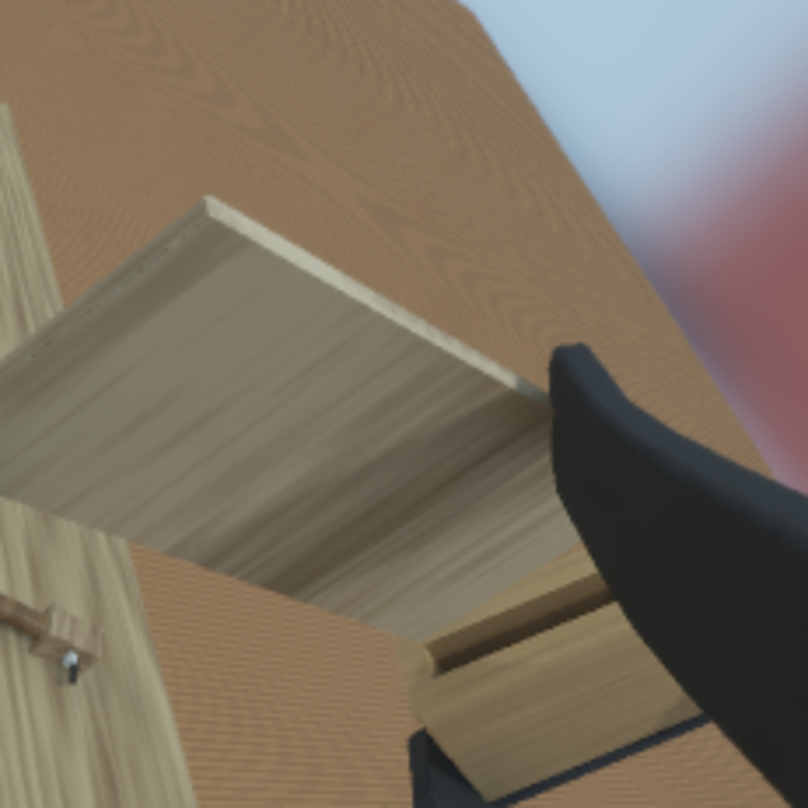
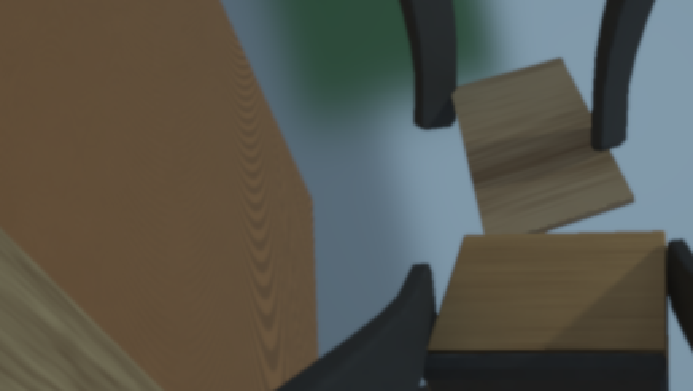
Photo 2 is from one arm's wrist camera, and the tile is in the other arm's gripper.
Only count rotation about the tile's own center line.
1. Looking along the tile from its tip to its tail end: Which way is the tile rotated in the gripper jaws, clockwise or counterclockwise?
clockwise

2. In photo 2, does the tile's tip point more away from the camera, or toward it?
toward

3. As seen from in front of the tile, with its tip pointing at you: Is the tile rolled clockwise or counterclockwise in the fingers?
clockwise

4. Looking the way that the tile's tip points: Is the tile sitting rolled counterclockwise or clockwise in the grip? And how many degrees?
counterclockwise, 7 deg
